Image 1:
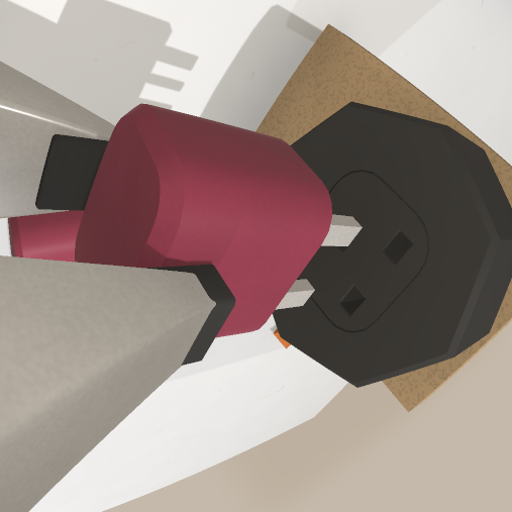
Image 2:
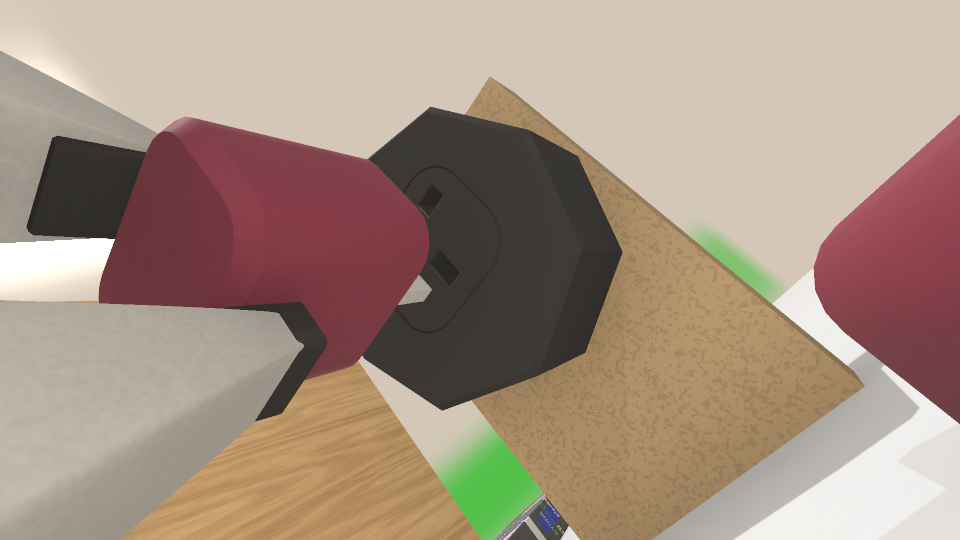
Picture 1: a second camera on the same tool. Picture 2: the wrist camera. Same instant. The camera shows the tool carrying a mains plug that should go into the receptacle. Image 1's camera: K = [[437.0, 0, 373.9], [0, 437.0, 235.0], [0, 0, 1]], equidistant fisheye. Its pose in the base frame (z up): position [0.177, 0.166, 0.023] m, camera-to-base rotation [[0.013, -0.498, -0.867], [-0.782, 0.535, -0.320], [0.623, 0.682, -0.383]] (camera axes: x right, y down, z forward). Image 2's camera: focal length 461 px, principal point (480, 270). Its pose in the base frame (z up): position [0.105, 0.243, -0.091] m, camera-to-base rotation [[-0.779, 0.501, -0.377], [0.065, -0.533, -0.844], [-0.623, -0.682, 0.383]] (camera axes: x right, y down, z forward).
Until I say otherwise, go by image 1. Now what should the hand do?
Shift the mains plug 3.9 mm down in the image and 4.0 mm closer to the camera. Then push it straight in.
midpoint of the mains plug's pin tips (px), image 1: (307, 238)
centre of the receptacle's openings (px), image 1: (353, 252)
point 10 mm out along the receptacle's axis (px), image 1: (333, 252)
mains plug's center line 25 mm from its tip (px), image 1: (235, 235)
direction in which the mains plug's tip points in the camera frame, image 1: [0.54, 0.03, 0.84]
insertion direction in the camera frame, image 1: [0.51, 0.01, 0.86]
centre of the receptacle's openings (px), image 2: (428, 250)
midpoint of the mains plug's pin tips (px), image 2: (401, 264)
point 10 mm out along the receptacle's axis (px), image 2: (405, 249)
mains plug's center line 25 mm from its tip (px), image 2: (323, 266)
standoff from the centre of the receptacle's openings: 16.2 mm
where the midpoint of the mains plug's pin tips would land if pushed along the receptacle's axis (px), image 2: (440, 263)
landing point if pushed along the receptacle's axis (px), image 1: (342, 238)
